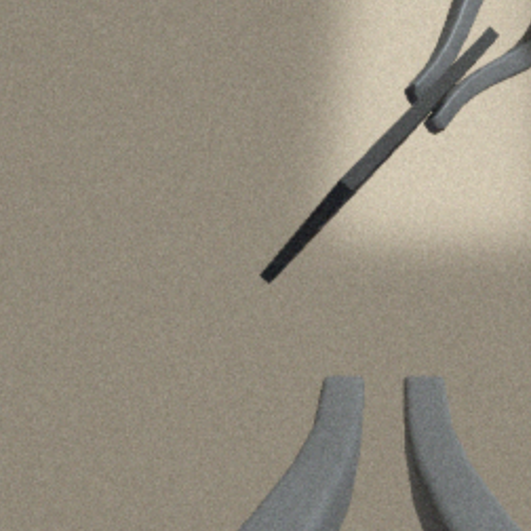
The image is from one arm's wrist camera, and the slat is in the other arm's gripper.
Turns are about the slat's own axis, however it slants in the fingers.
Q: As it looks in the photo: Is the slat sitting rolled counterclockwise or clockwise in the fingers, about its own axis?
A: counterclockwise
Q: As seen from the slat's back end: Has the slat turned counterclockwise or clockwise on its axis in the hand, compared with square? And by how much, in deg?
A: 18 degrees clockwise
